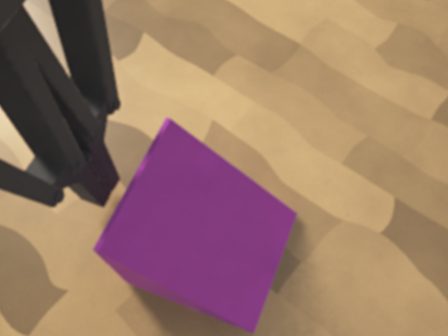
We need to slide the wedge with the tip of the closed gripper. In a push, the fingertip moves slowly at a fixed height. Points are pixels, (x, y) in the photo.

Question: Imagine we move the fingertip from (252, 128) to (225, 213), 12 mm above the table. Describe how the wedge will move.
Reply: It slides, and turns clockwise by about 10° (seen from above).
